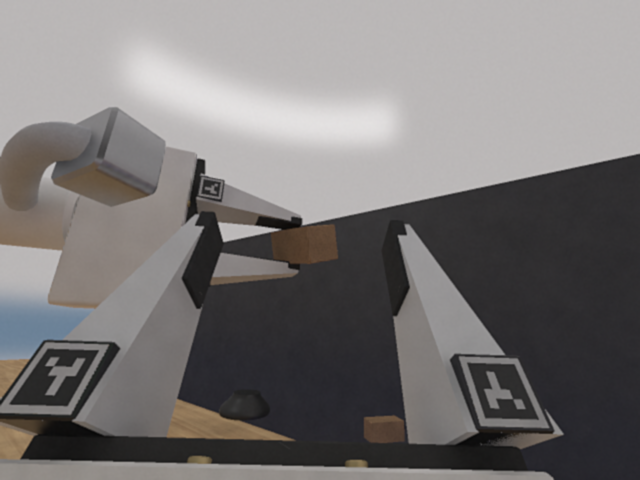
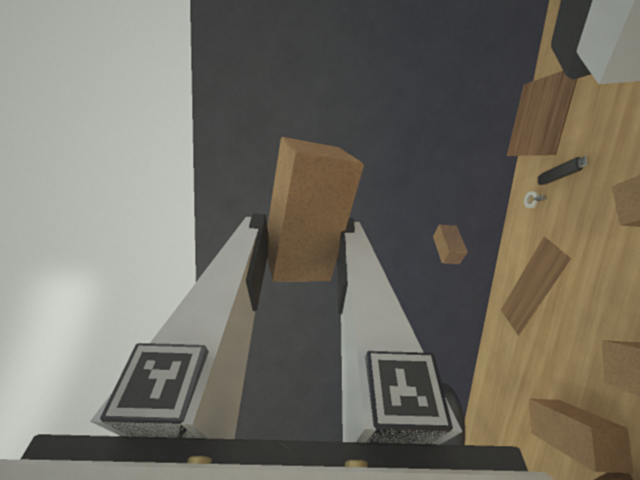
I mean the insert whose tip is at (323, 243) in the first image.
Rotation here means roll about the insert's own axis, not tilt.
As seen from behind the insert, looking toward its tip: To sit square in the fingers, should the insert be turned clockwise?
no
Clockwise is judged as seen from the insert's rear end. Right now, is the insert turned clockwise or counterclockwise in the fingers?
clockwise
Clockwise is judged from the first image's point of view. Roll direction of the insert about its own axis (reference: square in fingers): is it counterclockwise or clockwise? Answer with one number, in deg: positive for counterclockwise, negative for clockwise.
18
